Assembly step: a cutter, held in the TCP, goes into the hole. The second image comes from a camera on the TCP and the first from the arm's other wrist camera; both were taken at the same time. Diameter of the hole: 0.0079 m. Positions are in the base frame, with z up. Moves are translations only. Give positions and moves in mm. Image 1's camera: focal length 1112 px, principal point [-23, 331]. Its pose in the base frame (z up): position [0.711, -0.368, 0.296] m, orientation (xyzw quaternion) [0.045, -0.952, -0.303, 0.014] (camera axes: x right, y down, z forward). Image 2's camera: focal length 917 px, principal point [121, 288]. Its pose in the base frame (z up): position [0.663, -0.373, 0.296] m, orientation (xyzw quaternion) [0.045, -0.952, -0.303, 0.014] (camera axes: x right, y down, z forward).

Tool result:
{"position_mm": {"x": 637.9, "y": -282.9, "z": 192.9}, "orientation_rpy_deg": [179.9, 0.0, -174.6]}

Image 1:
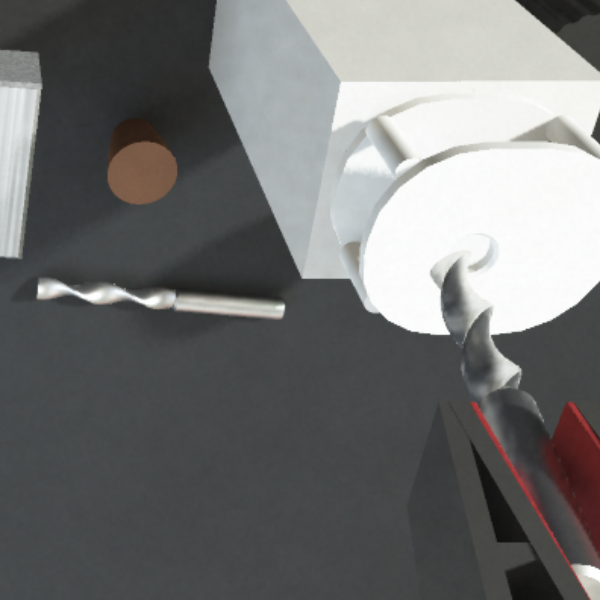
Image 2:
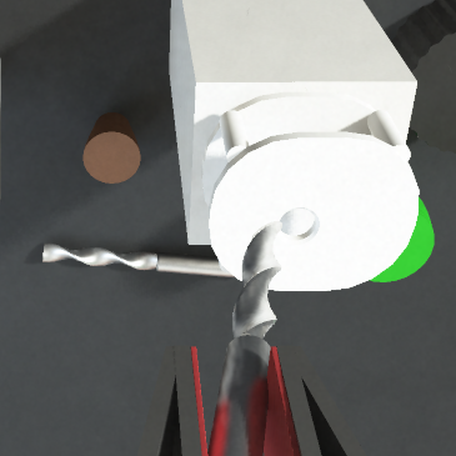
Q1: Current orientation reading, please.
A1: [179.9, 0.0, -174.6]

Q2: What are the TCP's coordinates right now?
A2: {"x": 637.9, "y": -282.9, "z": 192.9}

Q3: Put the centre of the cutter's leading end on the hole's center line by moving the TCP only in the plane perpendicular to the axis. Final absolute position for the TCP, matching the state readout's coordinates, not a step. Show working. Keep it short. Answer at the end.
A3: Now at {"x": 637.9, "y": -282.9, "z": 192.9}
Move by {"x": -8.5, "y": 3.7, "z": 0.0}
x: 637.9 - 8.5 = 629.4
y: -282.9 + 3.7 = -279.2
z: 192.9 + 0.0 = 192.9
Answer: {"x": 629.4, "y": -279.2, "z": 192.9}

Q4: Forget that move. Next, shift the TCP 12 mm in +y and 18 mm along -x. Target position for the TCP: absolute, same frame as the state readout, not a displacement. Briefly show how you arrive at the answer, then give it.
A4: Now at {"x": 637.9, "y": -282.9, "z": 192.9}
Move by {"x": -18.0, "y": 12.0, "z": 0.0}
x: 637.9 - 18.0 = 619.9
y: -282.9 + 12.0 = -270.9
z: 192.9 + 0.0 = 192.9
Answer: {"x": 619.9, "y": -270.9, "z": 192.9}
